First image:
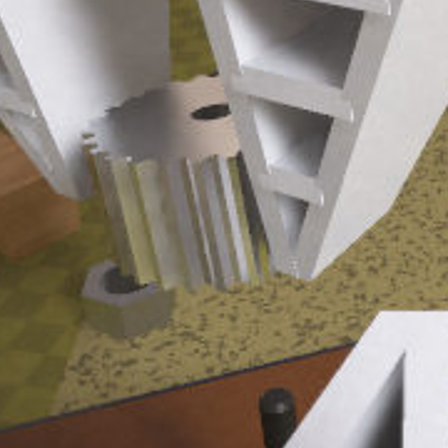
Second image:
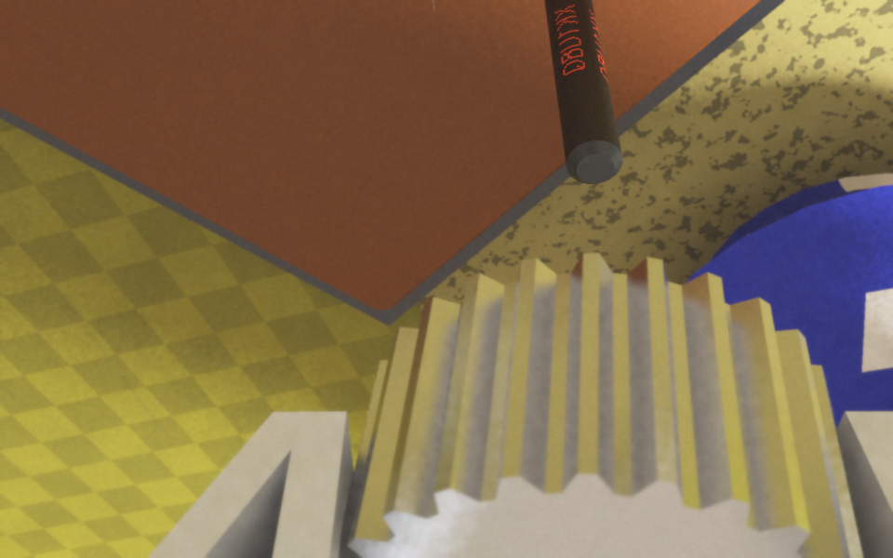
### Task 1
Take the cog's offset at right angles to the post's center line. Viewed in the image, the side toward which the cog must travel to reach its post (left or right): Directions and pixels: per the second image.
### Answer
Right
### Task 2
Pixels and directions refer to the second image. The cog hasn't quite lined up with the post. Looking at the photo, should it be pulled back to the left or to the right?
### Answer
It should be pulled back to the right.
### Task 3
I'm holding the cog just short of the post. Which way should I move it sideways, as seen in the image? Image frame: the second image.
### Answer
Right.
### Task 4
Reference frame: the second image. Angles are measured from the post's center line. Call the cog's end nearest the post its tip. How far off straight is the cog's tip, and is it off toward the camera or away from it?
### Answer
4.6°, away from the camera
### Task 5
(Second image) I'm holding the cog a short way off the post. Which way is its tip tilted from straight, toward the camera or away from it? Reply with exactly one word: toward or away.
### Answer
away
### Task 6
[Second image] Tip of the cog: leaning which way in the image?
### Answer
Right
